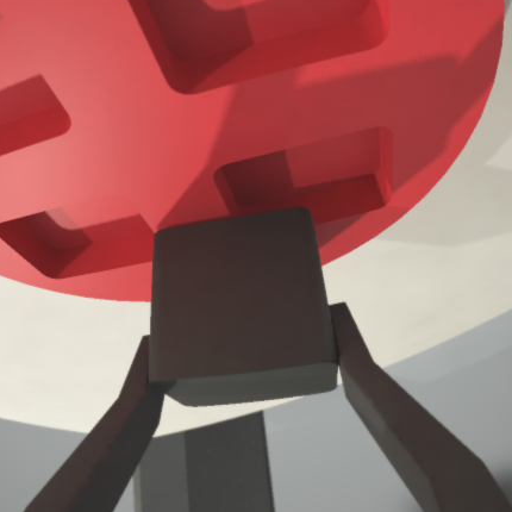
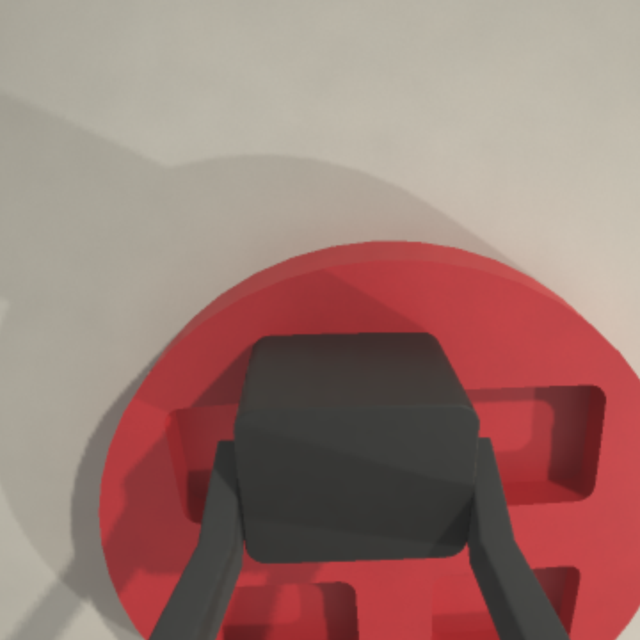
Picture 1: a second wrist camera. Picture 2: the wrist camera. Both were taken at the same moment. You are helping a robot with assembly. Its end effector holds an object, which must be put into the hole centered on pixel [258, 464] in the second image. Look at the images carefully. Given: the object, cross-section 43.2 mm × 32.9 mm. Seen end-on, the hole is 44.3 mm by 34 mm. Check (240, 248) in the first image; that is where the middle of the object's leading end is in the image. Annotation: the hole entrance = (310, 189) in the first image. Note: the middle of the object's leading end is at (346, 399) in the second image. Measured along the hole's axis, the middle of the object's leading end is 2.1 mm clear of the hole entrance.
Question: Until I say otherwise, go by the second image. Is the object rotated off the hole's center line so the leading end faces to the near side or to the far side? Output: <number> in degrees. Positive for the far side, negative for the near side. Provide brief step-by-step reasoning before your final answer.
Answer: Leading end at (346, 399)
30 mm back along its center line: (354, 460)
If it were straight, that would be at (348, 460)
The difference has a component of 0.9 px to the near side
At about 4.5 px/mm, that's 0.9 / 4.5 = 0.2 mm
Its rear end leans asin(0.2 / 30) = 0° that way
Final answer: 0
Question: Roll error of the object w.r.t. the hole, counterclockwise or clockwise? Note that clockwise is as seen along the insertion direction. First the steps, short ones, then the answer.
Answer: Across its leading end, its midline runs from (254, 402) to (437, 397)
Matched to the hole, that would run from (255, 407) to (437, 392)
So it's rolled about 3° clockwise
Final answer: Clockwise
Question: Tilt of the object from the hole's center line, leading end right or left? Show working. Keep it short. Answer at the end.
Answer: Leading end at (346, 399)
30 mm back along its center line: (354, 460)
If it were straight, that would be at (348, 460)
The difference has a component of 5.6 px right
At about 5.09 px/mm, that's 5.6 / 5.09 = 1.1 mm
Its rear end leans asin(1.1 / 30) = 2° that way, so its leading end points left
Final answer: Left
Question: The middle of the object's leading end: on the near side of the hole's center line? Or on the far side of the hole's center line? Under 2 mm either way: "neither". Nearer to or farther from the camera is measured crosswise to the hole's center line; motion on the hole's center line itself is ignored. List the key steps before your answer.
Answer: The second image: leading end at (346, 399), hole at (258, 464)
The first image: leading end at (240, 248), hole at (310, 189)
Let g be the gap along the axis, d the offset away from the second image's camera, and s the offset to the right in the second image
s ≈ 19.7 mm
In the second image it looks -19.3 mm out along the axis: 0.5 g + 0.86 d - 0.1 s = -19.3
In the first image it looks 11.6 mm out along the axis: 0.8 g - 0.59 d - 0.13 s = 11.6
Solving: g = 2.0 mm, d = -21.3 mm
Final answer: Near side
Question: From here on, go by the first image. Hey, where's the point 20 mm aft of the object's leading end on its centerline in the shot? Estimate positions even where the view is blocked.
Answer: (244, 312)
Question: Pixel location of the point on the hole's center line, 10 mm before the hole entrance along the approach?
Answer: (318, 221)
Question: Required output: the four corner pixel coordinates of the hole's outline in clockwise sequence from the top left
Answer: (208, 168), (393, 122), (391, 205), (243, 241)
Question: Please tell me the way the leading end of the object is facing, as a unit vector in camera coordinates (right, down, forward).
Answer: [-0.05, -0.77, 0.64]
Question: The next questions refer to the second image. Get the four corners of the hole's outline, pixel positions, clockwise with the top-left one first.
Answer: (161, 410), (341, 396), (350, 515), (185, 525)
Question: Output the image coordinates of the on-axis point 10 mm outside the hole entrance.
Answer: (254, 484)
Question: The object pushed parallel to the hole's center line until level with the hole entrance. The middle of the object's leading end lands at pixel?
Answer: (346, 395)
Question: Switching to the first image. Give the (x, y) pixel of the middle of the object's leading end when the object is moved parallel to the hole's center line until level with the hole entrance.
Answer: (239, 242)
